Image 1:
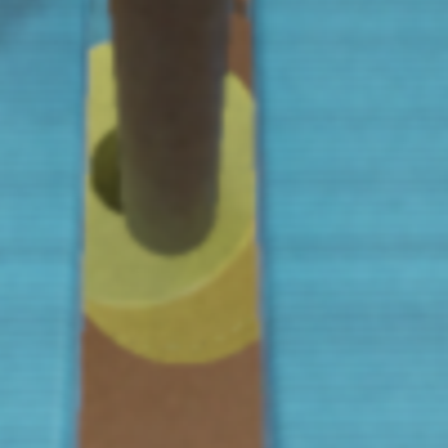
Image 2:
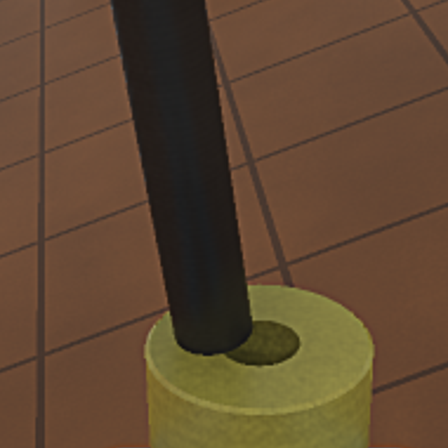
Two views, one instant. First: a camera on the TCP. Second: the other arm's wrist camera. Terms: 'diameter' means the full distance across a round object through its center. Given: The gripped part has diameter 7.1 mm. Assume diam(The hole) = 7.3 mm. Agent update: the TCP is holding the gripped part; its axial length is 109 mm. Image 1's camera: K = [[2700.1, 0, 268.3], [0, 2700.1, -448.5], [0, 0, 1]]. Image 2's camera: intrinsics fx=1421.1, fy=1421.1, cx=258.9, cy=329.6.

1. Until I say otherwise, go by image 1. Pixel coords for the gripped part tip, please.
[170, 208]
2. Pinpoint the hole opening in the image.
[136, 168]
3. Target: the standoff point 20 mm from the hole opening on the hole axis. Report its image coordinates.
[90, 105]
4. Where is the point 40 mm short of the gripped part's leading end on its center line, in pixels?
[170, 64]
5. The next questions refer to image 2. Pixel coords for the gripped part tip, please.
[213, 329]
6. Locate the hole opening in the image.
[259, 342]
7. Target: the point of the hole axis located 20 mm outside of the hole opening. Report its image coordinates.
[259, 138]
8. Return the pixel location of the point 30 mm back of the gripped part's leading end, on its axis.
[162, 26]
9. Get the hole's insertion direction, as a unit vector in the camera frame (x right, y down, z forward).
[0.00, 0.83, 0.55]
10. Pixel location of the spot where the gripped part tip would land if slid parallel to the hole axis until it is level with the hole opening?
[213, 335]
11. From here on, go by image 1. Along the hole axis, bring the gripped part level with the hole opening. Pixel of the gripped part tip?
[171, 210]
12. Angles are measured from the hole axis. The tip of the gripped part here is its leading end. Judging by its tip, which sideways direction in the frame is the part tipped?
Left
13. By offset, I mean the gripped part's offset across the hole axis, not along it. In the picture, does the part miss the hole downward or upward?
It misses downward in the picture.
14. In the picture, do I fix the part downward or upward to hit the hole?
Fix it upward in the picture.
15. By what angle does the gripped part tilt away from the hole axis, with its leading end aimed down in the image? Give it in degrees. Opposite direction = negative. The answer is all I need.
1
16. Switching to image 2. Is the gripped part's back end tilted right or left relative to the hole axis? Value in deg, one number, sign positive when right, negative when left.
-6
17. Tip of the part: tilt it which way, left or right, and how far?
6° to the left
